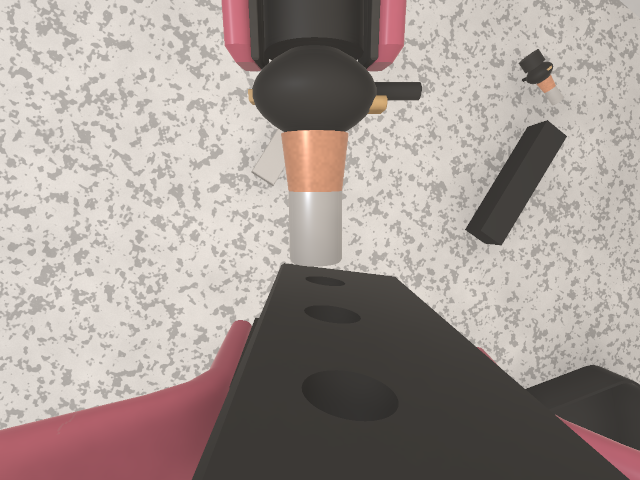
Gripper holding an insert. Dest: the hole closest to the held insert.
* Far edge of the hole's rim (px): (332, 306)

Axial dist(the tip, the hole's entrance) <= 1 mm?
No
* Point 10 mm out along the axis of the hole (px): (339, 261)
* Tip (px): (315, 260)
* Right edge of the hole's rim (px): (360, 317)
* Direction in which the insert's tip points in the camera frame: [0.01, 0.98, 0.18]

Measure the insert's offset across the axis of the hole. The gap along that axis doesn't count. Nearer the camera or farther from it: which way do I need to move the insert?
Farther from it.

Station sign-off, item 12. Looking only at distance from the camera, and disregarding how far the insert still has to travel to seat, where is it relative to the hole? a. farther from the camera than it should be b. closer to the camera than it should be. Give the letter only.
b
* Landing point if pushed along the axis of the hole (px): (309, 313)
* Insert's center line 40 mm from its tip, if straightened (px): (345, 28)
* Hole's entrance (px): (332, 313)
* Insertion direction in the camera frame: [-0.13, 0.99, 0.10]

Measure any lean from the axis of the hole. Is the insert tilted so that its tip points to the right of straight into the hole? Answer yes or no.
yes

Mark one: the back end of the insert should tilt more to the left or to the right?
right

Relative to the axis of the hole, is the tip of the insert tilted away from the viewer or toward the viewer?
Away

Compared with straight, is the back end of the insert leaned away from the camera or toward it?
Toward the camera
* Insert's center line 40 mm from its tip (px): (313, 17)
